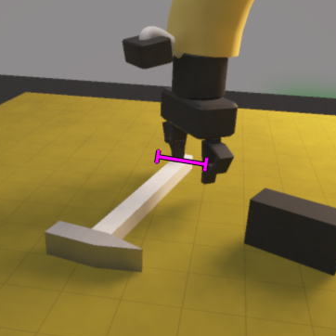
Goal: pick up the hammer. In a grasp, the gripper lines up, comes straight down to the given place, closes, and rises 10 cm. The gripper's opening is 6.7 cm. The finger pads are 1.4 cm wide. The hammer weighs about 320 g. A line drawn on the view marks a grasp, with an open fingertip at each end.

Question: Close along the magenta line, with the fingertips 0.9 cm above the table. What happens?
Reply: It swings in the fingers, since they grip too far from its center of mass.
